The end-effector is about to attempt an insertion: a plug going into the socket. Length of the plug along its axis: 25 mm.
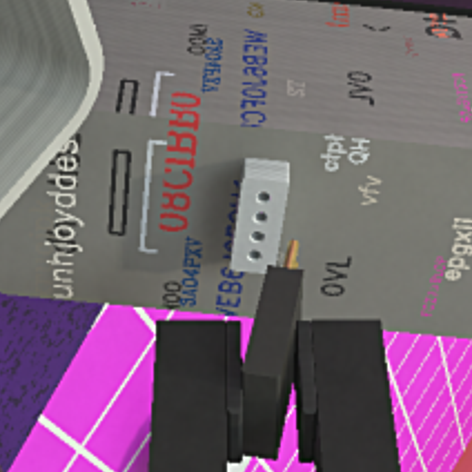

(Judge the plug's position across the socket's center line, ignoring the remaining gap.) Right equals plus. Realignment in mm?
-4.5 mm
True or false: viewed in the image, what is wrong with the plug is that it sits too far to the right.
True
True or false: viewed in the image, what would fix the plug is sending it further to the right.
False
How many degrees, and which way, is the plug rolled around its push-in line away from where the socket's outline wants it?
6° counterclockwise.
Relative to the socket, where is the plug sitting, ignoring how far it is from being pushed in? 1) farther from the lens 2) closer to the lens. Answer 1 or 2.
1
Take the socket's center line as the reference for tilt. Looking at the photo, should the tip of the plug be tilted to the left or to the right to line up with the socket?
To the left.
